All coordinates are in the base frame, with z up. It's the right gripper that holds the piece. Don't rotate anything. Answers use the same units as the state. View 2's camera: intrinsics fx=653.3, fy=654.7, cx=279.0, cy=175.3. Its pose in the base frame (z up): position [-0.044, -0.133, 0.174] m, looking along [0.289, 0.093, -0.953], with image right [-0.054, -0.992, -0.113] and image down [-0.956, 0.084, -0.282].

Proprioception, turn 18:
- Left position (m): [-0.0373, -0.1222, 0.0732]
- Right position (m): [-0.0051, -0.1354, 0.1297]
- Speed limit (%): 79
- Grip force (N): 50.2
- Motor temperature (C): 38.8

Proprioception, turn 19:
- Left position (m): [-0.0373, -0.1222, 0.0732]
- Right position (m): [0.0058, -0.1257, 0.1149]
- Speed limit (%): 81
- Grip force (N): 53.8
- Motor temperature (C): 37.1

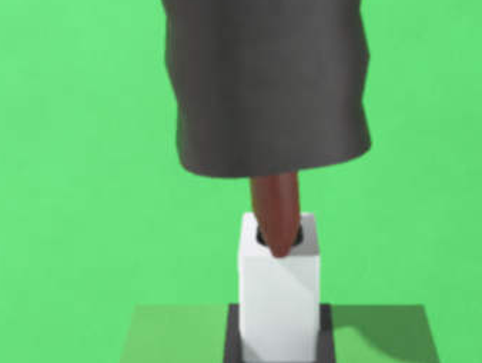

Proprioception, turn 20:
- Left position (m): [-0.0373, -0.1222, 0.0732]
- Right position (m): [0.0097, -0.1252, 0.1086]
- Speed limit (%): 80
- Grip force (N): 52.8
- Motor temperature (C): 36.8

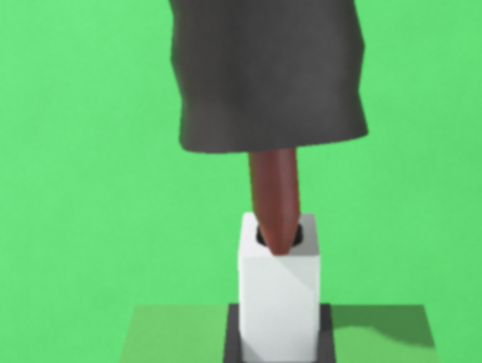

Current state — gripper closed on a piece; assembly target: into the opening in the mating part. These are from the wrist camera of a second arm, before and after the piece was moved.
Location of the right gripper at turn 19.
[0.0058, -0.1257, 0.1149]

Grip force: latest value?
52.8 N
